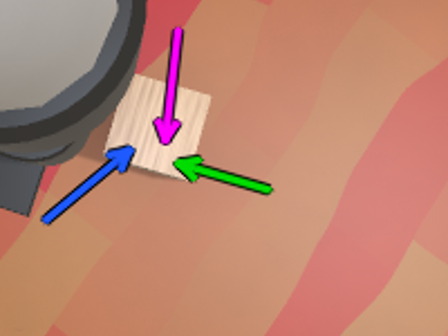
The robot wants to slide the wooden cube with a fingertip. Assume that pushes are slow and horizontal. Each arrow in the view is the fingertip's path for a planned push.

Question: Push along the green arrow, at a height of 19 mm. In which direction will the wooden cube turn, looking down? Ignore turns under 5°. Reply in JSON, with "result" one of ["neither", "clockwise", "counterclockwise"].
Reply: {"result": "clockwise"}

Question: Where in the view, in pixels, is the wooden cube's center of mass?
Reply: (155, 128)

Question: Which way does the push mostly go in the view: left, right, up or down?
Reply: left

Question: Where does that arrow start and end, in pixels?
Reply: From (268, 189) to (179, 163)
